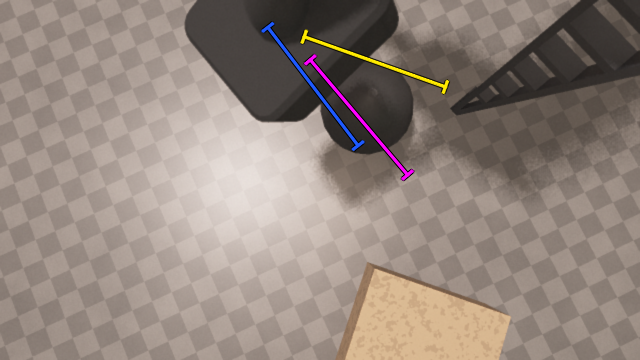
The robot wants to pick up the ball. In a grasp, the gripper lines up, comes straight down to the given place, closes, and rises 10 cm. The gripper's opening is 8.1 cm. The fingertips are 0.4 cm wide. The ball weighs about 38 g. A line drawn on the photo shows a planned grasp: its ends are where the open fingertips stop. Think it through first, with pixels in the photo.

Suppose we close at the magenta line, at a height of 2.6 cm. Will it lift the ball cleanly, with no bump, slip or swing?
Open fingertips: (310, 59) and (407, 174)
Way in: clear.
The fingers overlap it by 2.2 cm from their tips.
Width at the pads: 4.7 cm
Once gripped, the pads press on it about 15° from head-on.
Weight: about 38 g
Center of mass: (366, 108), 0.7 cm horizontally from the middle of where it's gripped
The pads can hold that.
Answer: Yes
